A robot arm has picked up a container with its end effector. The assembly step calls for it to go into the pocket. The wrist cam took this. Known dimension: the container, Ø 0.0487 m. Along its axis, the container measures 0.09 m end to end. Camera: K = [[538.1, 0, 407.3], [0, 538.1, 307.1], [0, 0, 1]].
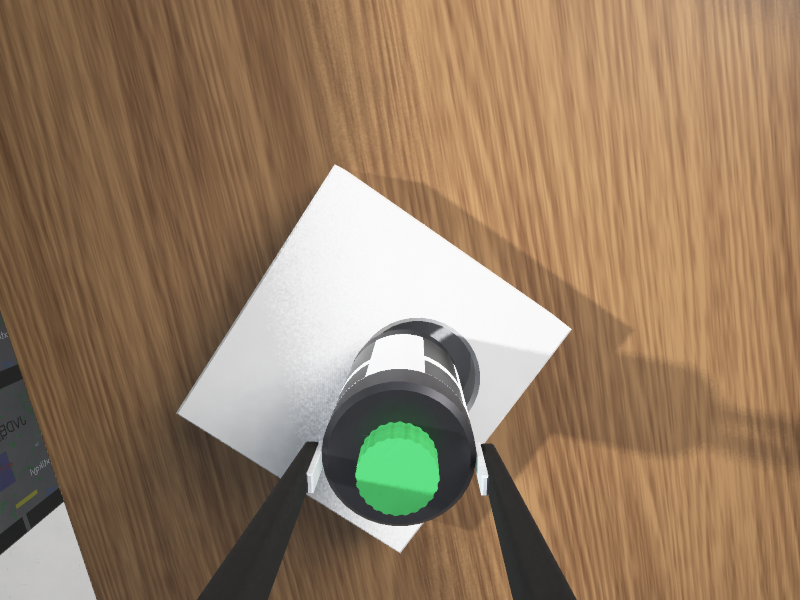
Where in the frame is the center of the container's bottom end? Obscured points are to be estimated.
(403, 380)
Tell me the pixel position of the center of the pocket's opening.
(417, 378)
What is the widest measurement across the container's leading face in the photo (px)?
98
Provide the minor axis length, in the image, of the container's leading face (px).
94
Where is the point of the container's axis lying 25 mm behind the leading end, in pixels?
(402, 399)
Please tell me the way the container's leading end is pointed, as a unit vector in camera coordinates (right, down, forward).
[0.01, -0.18, 0.98]
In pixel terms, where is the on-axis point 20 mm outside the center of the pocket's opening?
(417, 393)
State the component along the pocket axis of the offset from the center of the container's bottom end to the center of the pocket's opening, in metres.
0.0034
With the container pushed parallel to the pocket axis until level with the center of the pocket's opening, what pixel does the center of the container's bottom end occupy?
(404, 378)
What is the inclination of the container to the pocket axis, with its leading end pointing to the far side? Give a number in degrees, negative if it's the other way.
+1
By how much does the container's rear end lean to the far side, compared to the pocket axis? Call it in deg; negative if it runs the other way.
-1
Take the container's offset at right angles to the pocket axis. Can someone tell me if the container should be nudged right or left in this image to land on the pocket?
It should be nudged right.
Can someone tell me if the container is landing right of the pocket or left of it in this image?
It's landing left of it.
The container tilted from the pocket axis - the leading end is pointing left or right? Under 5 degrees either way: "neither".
neither
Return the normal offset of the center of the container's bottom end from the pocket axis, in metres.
0.0062
